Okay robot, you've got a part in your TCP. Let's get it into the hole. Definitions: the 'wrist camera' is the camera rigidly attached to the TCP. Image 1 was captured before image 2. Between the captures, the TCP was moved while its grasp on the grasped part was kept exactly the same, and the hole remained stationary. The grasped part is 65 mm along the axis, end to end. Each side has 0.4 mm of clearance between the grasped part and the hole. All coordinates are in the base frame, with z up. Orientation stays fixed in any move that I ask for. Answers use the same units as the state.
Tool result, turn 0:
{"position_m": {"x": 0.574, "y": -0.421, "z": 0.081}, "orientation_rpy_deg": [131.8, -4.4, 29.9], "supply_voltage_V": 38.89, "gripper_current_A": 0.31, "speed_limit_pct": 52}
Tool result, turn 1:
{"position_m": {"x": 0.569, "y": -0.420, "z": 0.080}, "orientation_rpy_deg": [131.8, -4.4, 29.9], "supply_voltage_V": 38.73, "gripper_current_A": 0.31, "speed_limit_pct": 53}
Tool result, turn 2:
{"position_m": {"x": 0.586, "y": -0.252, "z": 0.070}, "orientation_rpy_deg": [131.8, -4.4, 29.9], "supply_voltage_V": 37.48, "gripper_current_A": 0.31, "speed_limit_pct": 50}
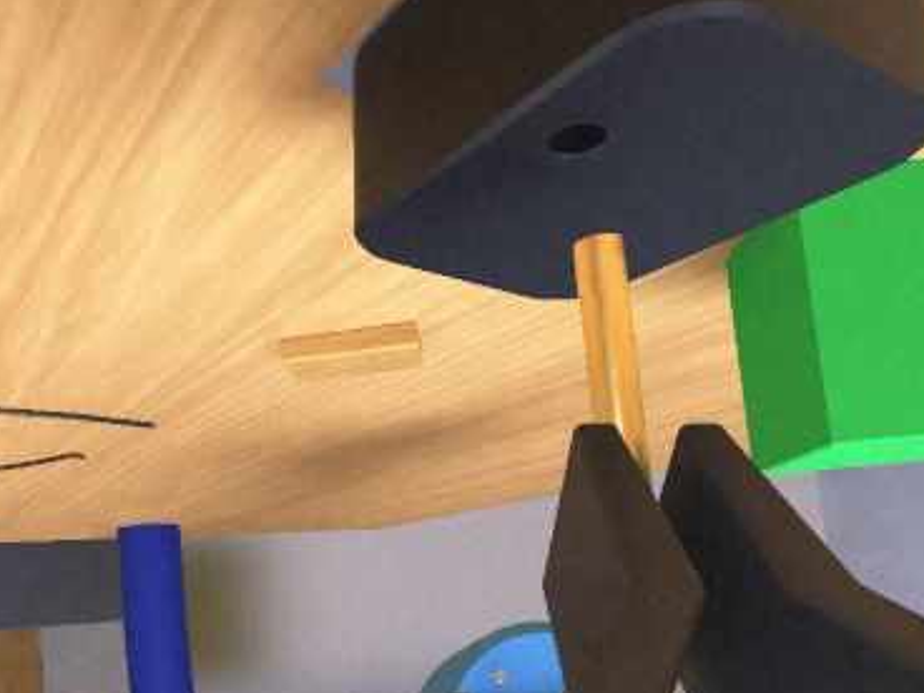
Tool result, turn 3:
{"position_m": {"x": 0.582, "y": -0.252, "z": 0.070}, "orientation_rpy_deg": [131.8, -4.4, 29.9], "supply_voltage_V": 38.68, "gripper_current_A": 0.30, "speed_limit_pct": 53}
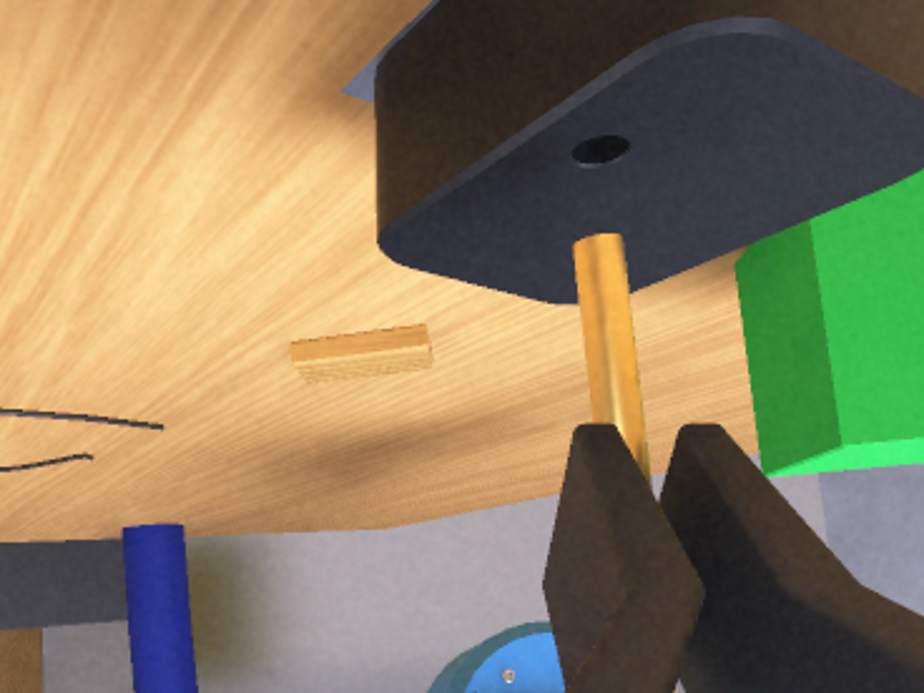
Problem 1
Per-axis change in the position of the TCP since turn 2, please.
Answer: {"x": -0.004, "y": 0.000, "z": 0.000}

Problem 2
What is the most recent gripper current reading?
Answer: 0.30 A
